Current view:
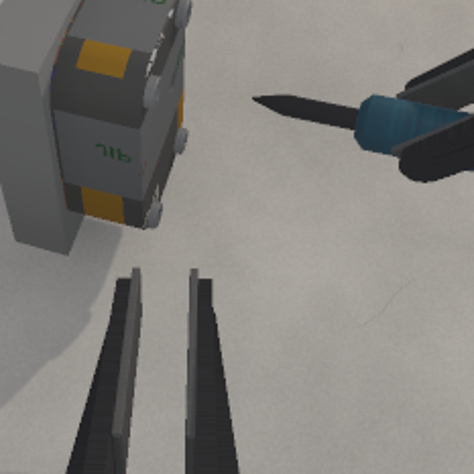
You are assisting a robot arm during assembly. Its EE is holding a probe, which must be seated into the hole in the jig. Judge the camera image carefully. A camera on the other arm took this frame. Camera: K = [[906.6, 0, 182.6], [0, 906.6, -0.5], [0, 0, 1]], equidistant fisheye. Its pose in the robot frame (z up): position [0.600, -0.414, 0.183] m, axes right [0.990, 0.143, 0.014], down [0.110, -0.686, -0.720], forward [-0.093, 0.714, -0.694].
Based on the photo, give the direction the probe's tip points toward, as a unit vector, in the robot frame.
[-0.98, 0.20, -0.10]
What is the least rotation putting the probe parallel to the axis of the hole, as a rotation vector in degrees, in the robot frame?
[1, 5, 4]
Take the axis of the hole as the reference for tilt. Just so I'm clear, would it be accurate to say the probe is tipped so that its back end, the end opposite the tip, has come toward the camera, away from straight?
Yes
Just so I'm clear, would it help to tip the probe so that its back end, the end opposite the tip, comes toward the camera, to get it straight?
No
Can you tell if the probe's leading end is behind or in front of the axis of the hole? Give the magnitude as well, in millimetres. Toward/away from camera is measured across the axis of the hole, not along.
Unclear from this view: probably between 9.0 mm in front and 2.0 mm behind. I'd look again from closer, or from another side.
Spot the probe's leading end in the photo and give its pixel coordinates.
[252, 98]
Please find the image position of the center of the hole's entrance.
[173, 81]
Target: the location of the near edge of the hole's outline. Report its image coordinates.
[170, 80]
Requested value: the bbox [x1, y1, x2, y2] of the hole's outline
[169, 69, 176, 92]
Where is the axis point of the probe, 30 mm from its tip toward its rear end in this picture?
[395, 127]
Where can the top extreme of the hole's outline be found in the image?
[175, 69]
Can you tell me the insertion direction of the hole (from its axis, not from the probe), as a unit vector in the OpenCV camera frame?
[-0.96, -0.19, 0.18]
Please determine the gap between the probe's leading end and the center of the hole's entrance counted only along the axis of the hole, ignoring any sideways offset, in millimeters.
17.1 mm
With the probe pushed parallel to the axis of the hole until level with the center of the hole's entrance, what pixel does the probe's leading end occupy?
[173, 81]
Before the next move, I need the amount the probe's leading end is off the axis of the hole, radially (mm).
0.1 mm
